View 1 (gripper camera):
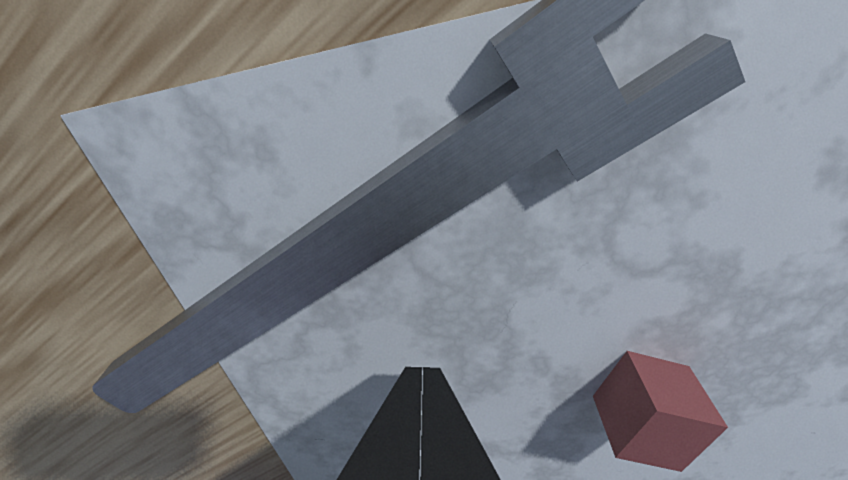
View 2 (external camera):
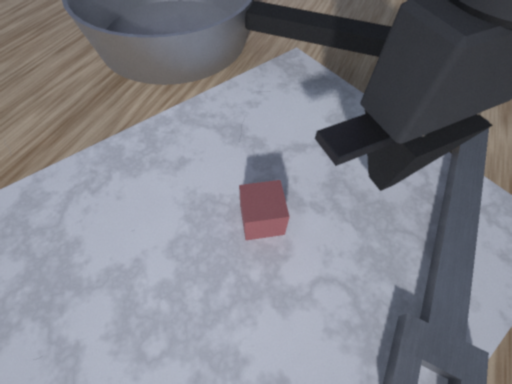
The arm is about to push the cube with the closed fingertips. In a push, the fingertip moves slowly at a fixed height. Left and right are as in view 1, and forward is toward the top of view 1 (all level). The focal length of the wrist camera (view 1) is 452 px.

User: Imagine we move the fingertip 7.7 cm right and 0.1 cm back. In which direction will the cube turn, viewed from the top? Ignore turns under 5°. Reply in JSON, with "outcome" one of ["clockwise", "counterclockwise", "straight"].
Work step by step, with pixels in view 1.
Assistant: The push goes from (422, 378) to (655, 383).
In view 1, it goes mostly right.
The center of mass is at (653, 410).
The push's line passes above the center of mass.
Pushing right, above the center of mass, turns it clockwise.
Answer: {"outcome": "clockwise"}

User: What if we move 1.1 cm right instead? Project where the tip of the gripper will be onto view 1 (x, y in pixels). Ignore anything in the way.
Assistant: (455, 378)

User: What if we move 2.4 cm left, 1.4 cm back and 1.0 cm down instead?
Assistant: (357, 382)

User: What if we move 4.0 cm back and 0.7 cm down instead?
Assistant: (422, 435)
